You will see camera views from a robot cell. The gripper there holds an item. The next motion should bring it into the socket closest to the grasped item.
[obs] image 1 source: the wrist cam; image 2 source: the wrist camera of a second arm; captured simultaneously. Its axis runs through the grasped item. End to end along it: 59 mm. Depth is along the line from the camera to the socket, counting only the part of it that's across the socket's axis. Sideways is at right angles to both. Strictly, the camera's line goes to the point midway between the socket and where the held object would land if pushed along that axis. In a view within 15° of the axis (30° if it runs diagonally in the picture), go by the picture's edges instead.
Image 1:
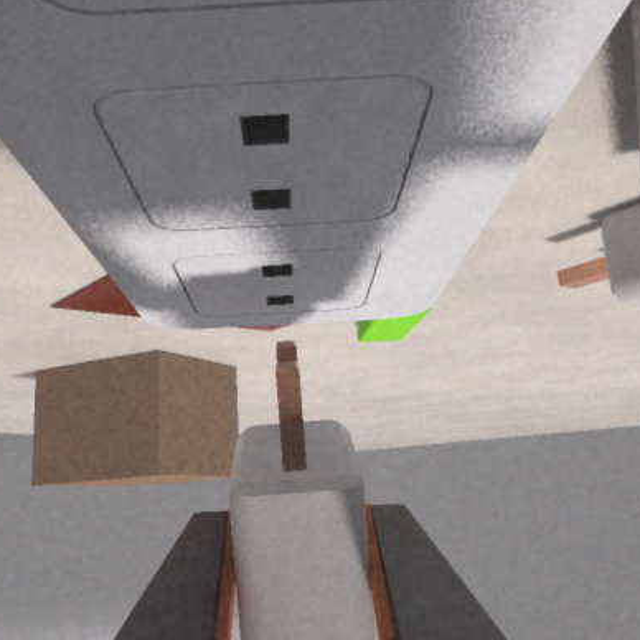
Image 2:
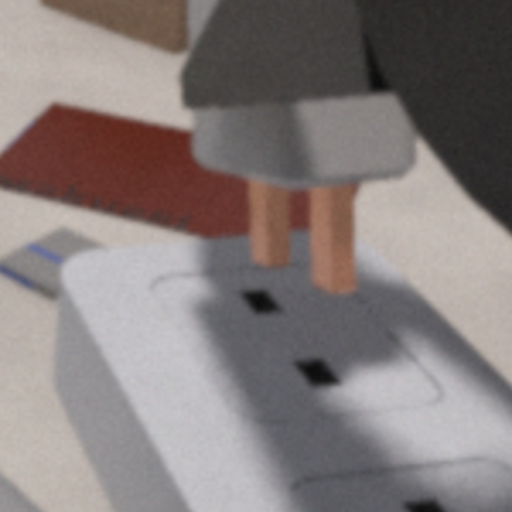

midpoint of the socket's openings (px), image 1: (278, 286)
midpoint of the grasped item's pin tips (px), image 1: (286, 353)
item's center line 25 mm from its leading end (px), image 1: (296, 486)
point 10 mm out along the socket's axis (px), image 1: (281, 338)
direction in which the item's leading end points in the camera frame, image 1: [-0.07, -1.00, -0.05]
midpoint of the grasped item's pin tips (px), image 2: (300, 276)
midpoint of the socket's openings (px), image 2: (287, 335)
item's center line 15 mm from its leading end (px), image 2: (298, 187)
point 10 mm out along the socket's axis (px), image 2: (297, 286)
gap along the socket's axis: 13 mm
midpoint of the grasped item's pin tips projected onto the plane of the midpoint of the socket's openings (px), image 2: (288, 342)
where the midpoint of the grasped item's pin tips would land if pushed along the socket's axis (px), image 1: (282, 283)

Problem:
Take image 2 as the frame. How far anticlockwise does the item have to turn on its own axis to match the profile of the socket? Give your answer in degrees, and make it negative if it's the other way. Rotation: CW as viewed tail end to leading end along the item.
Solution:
0

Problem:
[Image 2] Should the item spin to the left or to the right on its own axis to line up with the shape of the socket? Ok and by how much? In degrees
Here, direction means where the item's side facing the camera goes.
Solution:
0 degrees

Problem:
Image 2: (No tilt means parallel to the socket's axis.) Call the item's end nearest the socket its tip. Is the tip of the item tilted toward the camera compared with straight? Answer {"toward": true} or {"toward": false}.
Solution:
{"toward": true}

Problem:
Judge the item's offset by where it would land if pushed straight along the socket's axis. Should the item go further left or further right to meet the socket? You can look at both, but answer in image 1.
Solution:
left

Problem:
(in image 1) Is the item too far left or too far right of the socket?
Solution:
right

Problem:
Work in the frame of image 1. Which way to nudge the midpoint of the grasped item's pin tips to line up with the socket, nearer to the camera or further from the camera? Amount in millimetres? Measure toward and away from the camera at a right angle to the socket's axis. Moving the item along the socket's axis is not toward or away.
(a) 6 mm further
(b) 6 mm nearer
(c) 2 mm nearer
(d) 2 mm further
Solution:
d

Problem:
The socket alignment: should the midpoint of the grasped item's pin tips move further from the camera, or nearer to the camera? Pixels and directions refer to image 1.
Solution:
further
